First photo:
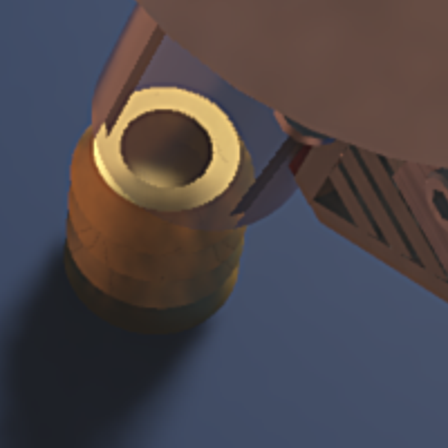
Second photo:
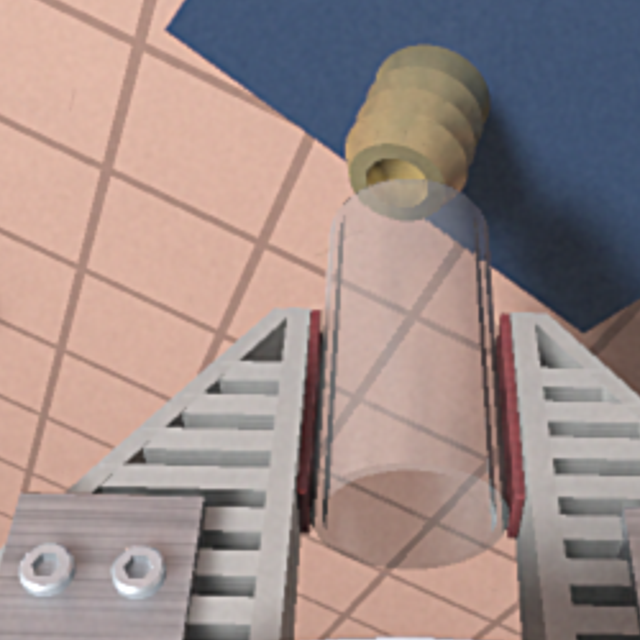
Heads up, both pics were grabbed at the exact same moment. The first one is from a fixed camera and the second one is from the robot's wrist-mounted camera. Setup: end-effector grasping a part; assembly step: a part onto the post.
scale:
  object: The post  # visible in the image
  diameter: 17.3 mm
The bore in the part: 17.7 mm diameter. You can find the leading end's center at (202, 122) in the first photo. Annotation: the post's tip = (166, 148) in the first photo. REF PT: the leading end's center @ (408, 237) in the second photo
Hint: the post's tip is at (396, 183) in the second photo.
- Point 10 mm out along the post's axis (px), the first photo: (174, 88)
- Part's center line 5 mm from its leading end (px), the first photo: (215, 103)
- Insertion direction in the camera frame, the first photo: [-0.01, 0.60, 0.80]
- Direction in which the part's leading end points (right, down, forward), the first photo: [-0.13, 0.40, 0.91]
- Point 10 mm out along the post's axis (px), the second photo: (376, 233)
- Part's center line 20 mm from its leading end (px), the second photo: (408, 357)
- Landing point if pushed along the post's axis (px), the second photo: (427, 187)
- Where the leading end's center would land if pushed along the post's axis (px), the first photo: (193, 181)
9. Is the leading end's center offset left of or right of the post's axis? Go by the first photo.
Right
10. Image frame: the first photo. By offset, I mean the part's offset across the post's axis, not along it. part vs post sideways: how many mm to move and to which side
3 mm, left
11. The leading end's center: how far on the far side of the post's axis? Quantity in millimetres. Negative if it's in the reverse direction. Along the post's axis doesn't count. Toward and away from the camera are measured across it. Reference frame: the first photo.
-3
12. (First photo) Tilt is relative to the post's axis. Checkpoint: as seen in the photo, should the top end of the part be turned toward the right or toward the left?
left
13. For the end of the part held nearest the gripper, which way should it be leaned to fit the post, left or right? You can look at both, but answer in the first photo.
left
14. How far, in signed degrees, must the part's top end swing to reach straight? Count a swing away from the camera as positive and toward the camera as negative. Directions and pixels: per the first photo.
+11°
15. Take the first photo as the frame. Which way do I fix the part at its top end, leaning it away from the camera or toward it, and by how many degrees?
Away from the camera, 11°
